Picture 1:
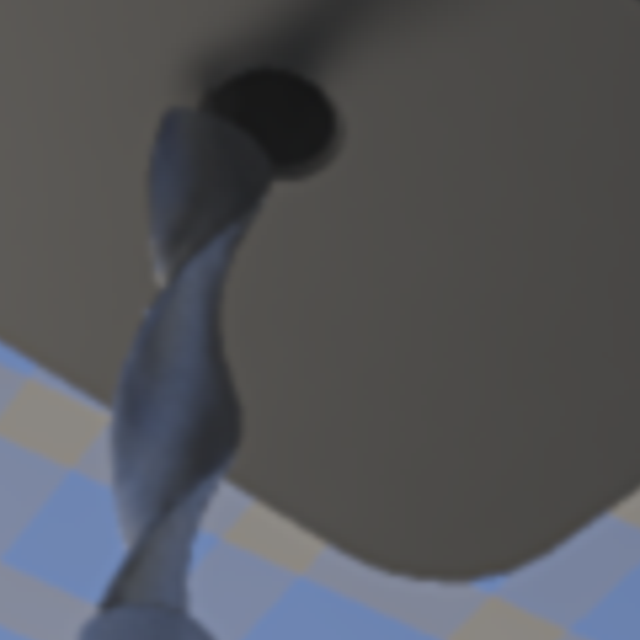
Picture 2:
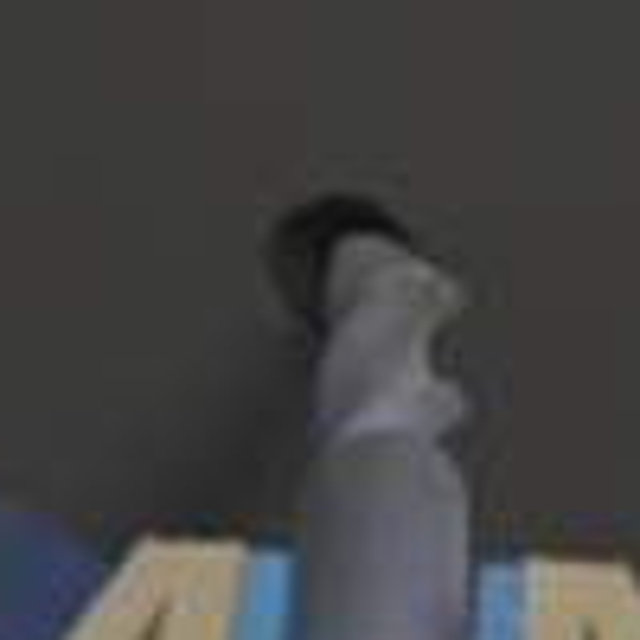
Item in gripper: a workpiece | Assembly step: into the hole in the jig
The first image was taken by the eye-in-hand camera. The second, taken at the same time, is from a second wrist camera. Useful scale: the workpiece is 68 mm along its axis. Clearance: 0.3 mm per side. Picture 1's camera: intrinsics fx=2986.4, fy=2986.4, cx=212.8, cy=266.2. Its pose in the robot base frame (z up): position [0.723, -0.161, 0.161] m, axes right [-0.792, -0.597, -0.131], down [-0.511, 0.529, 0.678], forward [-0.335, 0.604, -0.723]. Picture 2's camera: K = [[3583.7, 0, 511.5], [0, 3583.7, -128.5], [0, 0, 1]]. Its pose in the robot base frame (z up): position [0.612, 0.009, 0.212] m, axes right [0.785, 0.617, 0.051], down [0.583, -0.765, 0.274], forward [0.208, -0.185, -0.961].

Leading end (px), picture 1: (215, 138)
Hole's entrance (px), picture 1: (270, 125)
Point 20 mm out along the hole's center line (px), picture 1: (231, 343)
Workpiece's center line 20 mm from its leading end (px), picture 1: (182, 384)
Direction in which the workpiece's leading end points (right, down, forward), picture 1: [0.10, -0.76, 0.65]
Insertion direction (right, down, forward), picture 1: [0.13, -0.68, 0.72]
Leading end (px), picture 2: (395, 280)
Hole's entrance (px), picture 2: (337, 269)
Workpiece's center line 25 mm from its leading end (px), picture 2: (388, 417)
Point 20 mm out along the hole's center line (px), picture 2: (339, 412)
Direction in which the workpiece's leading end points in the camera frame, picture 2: [-0.02, -0.17, 0.99]
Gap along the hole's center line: 1.7 mm
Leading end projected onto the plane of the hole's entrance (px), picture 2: (395, 269)
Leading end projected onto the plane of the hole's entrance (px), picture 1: (218, 120)

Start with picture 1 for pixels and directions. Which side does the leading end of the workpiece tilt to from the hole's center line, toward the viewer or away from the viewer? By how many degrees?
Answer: 6 deg toward

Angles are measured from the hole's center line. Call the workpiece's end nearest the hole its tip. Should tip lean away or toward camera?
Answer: away

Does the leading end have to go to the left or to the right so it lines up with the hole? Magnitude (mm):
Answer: 3.3 mm right

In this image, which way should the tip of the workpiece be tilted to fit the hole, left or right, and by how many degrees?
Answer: Right, 3 degrees

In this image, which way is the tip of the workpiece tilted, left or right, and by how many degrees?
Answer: Left, 3 degrees

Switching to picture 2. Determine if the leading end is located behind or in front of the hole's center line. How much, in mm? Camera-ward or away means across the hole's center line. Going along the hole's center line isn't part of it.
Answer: 0.1 mm behind
